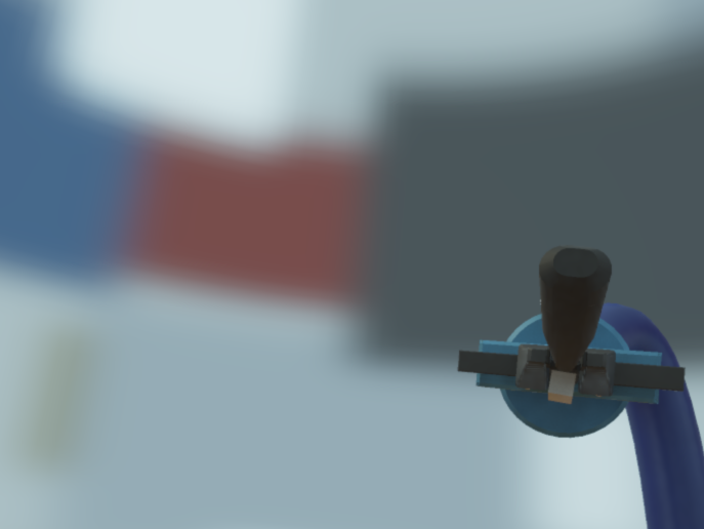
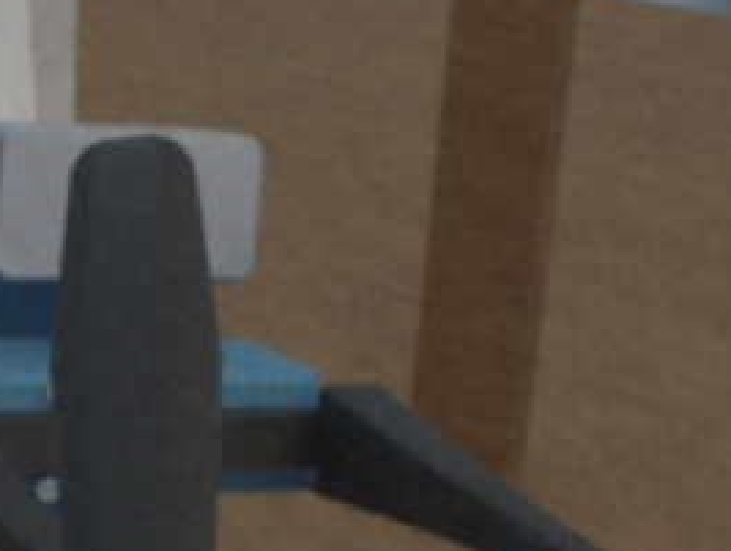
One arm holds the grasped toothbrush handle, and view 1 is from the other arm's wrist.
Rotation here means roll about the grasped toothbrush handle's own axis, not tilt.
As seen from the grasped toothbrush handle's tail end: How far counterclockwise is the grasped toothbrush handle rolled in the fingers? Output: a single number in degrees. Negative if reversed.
5
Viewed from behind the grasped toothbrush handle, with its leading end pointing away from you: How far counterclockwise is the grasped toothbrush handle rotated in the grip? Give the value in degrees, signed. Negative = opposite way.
5
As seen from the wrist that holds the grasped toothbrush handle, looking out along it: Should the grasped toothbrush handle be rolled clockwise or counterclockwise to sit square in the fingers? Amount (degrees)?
5 degrees clockwise
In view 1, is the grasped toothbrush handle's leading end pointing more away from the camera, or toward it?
Toward
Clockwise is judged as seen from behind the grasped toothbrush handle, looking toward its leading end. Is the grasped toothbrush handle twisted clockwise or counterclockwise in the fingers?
Counterclockwise
